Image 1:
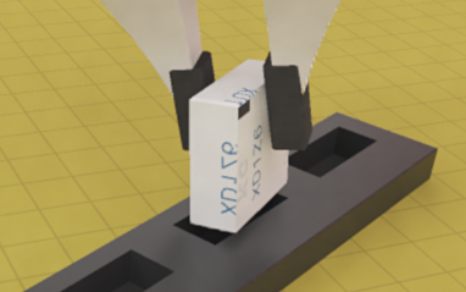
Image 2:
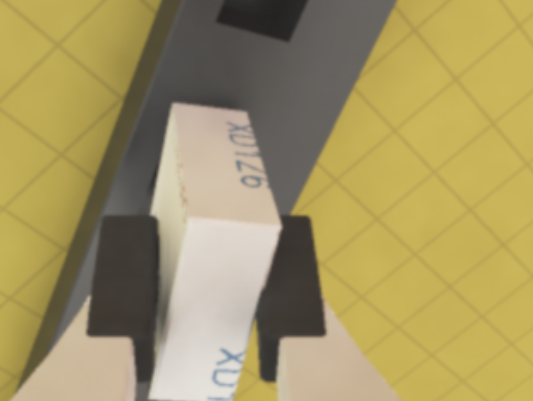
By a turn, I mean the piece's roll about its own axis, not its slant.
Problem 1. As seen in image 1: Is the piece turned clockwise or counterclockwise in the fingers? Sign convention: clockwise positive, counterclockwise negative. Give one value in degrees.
11
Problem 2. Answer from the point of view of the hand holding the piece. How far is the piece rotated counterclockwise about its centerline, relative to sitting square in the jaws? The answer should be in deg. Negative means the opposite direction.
-11
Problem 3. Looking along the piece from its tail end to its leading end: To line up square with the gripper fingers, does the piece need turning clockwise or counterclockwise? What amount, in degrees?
11° counterclockwise
